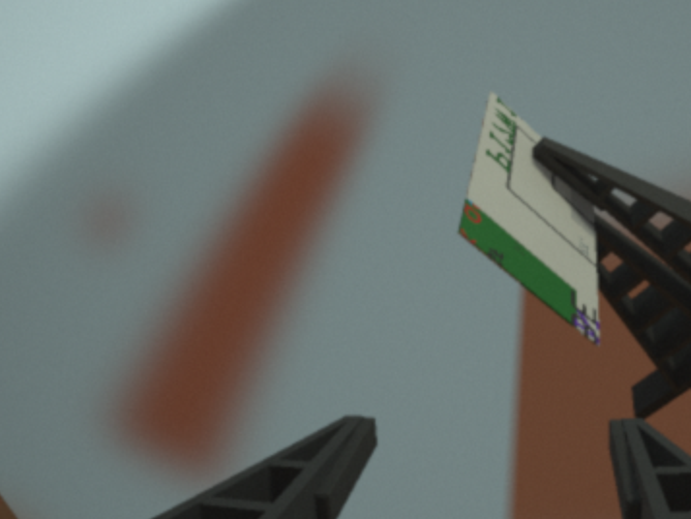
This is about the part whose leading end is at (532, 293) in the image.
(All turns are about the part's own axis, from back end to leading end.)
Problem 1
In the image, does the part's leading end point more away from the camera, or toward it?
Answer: toward

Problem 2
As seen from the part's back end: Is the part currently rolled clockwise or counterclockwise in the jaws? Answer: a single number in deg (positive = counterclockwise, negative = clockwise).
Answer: 4.7

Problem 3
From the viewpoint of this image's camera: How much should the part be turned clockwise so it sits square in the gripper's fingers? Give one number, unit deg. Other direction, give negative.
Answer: -4.7

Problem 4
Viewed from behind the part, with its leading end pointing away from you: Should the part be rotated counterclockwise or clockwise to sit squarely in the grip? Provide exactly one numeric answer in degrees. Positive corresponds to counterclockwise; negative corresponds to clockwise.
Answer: -4.7
